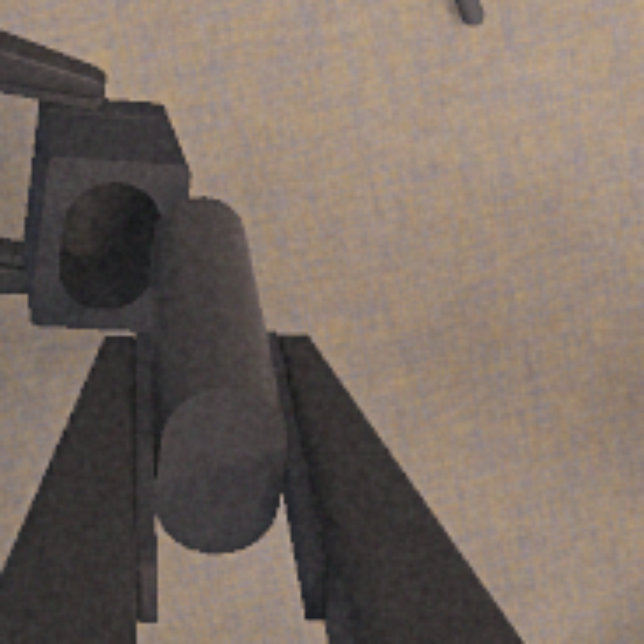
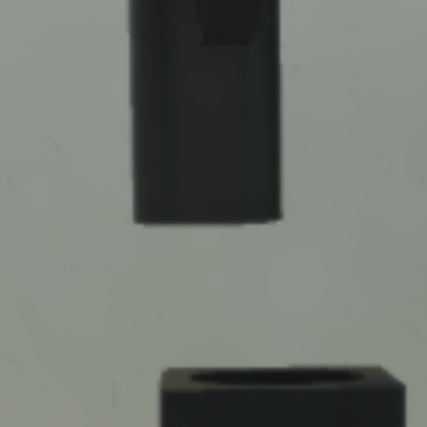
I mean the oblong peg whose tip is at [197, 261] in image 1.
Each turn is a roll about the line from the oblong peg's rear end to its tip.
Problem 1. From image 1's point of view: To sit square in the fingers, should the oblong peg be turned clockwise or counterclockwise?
counterclockwise
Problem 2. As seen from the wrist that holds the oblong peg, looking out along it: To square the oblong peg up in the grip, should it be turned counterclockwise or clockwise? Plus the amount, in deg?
counterclockwise, 6 degrees
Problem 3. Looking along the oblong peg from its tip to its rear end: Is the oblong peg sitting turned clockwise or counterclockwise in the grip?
counterclockwise
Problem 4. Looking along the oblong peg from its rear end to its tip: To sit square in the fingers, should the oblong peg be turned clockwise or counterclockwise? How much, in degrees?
counterclockwise, 6 degrees
